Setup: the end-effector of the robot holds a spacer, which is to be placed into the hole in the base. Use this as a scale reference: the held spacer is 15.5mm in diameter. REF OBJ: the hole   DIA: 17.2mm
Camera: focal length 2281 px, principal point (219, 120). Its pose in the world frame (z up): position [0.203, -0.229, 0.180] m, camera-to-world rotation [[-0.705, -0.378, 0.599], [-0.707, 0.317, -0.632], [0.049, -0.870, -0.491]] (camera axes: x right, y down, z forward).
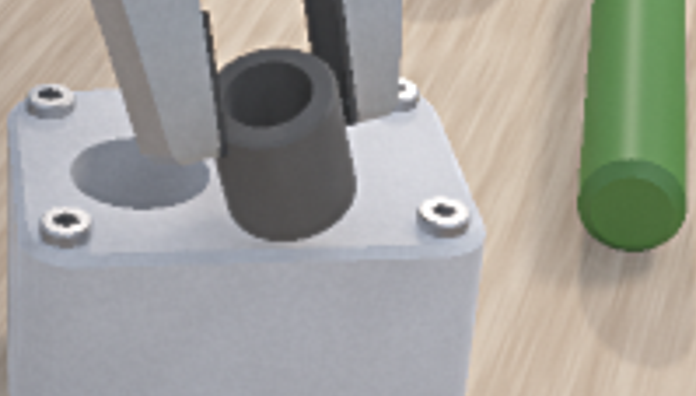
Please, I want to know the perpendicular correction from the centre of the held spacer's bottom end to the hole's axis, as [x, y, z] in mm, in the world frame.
[20.5, 4.7, 0.0]
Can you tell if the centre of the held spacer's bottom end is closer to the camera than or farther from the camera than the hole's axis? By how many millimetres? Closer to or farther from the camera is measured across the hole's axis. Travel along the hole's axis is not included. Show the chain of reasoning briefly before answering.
Leading end at (291, 190), hole at (140, 172)
Gap along the axis ≈ 5.1 mm
Pushed straight in, it lands at (288, 227)
Its miss has a component of 46.6 px closer to the camera
Scale that way ≈ 4.35 px/mm
Offset = 46.6 / 4.35 = 10.7 mm
=> 10.7 mm closer
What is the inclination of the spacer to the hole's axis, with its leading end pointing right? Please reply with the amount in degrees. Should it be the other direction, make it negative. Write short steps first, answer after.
Leading end at (291, 190)
10 mm back along its center line: (277, 133)
If it were straight, that would be at (296, 116)
The difference has a component of 19.0 px left
At about 8.76 px/mm, that's 19.0 / 8.76 = 2.2 mm
Its upper end leans asin(2.2 / 10) = 13° that way, so its leading end points right
=> 13
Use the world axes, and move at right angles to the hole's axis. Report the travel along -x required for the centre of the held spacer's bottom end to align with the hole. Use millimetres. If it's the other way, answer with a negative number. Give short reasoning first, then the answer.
Move right ≈ -18.1 mm, along [-0.72, -0.69, 0.00]
Move farther from the camera ≈ 10.7 mm, along [0.69, -0.72, 0.00]
x: -18.1 × -0.72 + 10.7 × 0.69 = 20.4 mm
=> -20.4
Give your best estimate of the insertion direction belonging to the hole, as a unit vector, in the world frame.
[0.00, 0.00, -1.00]
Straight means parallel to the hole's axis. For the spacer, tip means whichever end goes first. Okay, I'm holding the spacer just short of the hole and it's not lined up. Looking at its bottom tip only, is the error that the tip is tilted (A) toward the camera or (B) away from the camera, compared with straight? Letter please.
B
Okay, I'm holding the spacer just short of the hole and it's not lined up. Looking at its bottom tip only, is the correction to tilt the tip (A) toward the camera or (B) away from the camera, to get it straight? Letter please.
A
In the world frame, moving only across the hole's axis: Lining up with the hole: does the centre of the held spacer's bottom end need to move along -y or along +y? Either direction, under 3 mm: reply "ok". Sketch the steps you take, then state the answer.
Move right ≈ -18.1 mm, along [-0.72, -0.69, 0.00]
Move farther from the camera ≈ 10.7 mm, along [0.69, -0.72, 0.00]
y: -18.1 × -0.69 + 10.7 × -0.72 = 4.8 mm
=> +y
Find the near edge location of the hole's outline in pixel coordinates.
(135, 209)
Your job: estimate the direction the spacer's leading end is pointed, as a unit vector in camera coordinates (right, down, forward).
[0.18, 0.68, 0.71]
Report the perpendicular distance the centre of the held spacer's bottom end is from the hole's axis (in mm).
21.1
